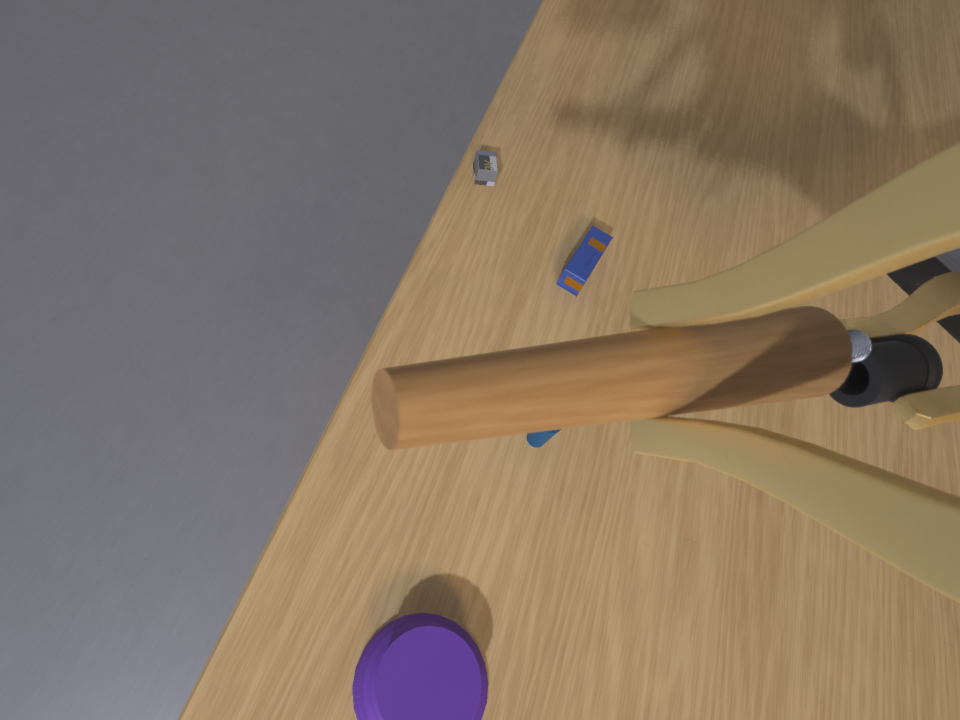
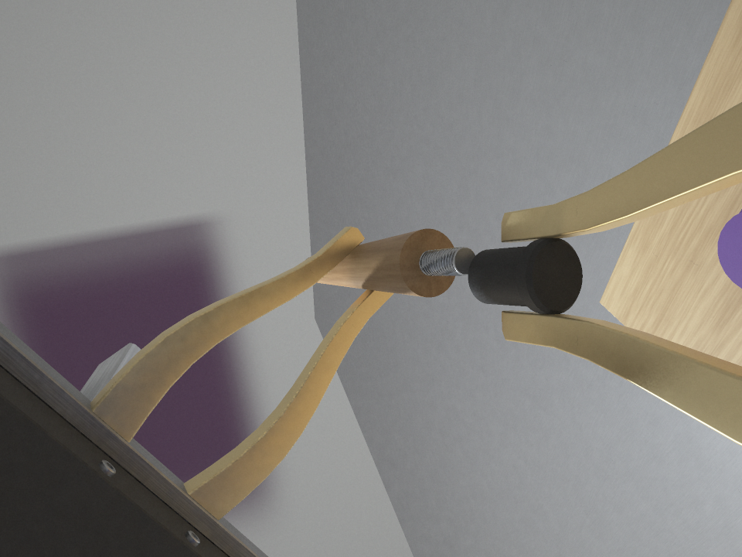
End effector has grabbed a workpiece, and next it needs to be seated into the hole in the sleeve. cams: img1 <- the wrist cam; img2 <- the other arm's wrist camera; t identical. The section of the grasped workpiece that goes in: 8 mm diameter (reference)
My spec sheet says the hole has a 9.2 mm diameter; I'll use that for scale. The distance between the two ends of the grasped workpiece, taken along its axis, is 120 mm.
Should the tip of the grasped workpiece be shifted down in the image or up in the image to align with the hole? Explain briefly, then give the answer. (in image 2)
Tip at [465, 261], hole at [490, 276]
Gap along the axis ≈ 1.4 mm
Pushed straight in, it lands at [468, 260]
Its miss has a component of 16.4 px up in the image
Scale that way ≈ 3.67 px/mm
Offset = 16.4 / 3.67 = 4.5 mm
=> down
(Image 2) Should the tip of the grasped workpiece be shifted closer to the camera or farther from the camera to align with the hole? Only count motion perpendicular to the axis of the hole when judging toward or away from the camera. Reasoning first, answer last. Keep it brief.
Image 2: tip at [465, 261], hole at [490, 276]
Image 1: tip at [855, 345], hole at [851, 377]
Let g be the gap along the axis, d the offset away from image 2's camera, and s the offset downward in image 2
s ≈ -4.5 mm
In image 2 it looks 6.4 mm out along the axis: 0.64 g - 0.77 d - 0.02 s = 6.4
In image 1 it looks -2.6 mm out along the axis: 0.55 g + 0.73 d - 0.41 s = -2.6
Solving: g = 1.3 mm, d = -7.1 mm
=> farther
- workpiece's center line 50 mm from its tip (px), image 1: [706, 365]
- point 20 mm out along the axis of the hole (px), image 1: [797, 386]
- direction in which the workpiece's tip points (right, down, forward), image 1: [0.88, -0.09, 0.46]
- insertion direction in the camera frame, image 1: [0.88, -0.09, 0.46]
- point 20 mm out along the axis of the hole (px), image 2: [447, 277]
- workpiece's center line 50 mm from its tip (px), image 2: [380, 265]
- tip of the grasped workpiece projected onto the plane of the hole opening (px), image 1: [859, 344]
